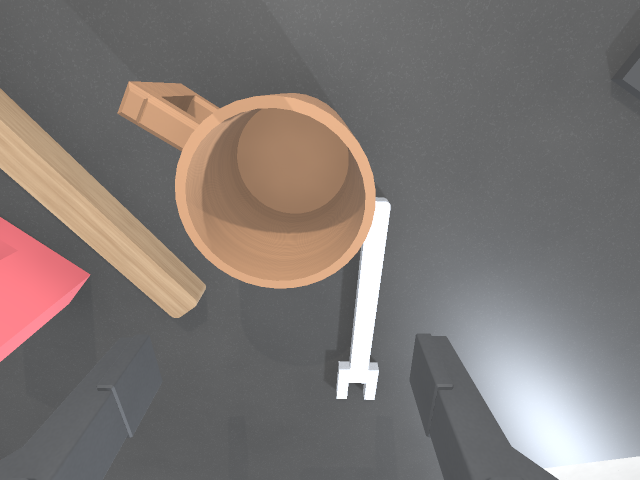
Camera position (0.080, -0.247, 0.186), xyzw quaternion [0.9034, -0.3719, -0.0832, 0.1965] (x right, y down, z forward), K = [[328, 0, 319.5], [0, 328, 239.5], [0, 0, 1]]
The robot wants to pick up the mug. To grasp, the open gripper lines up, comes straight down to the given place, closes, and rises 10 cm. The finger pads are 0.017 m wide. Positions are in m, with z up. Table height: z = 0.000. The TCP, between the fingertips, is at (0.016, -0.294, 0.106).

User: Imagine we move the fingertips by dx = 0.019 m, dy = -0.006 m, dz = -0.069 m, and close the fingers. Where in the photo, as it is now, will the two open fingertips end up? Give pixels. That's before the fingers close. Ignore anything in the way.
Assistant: (250, 242) and (414, 241)

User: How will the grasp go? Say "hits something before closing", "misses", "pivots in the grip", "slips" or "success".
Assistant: hits something before closing
